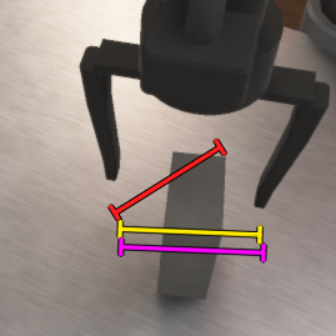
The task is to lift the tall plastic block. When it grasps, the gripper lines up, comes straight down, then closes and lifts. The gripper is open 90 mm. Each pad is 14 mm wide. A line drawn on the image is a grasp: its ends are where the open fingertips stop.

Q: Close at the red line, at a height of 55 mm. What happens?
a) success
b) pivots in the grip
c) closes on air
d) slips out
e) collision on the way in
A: d
